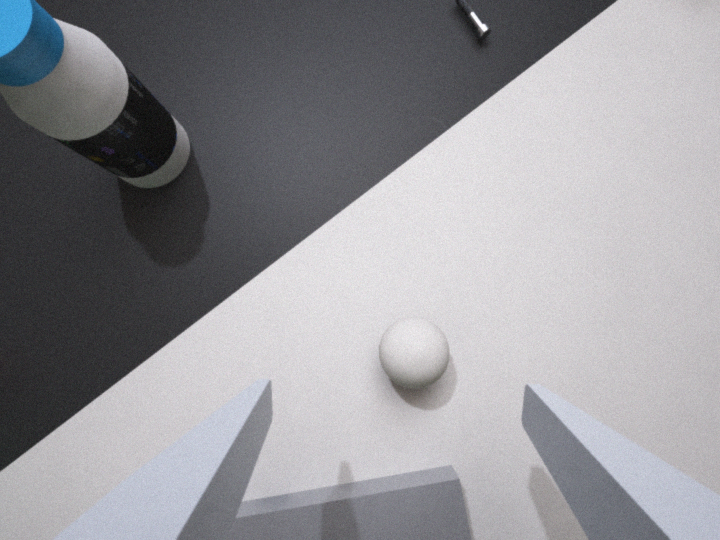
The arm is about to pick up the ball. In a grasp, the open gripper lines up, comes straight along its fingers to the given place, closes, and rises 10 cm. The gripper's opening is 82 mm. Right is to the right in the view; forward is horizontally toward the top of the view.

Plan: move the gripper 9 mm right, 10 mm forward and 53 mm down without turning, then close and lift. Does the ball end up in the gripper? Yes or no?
Yes

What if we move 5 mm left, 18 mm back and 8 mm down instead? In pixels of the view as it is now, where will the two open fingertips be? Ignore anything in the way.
(261, 448) and (501, 453)

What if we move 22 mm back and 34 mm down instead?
(290, 438) and (492, 442)

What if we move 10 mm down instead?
(278, 392) and (512, 397)

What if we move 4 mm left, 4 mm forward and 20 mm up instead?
(239, 397) and (535, 403)

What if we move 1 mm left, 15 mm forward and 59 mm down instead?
(301, 341) and (469, 344)

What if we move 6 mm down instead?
(276, 394) and (516, 399)

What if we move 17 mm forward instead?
(273, 345) and (520, 349)
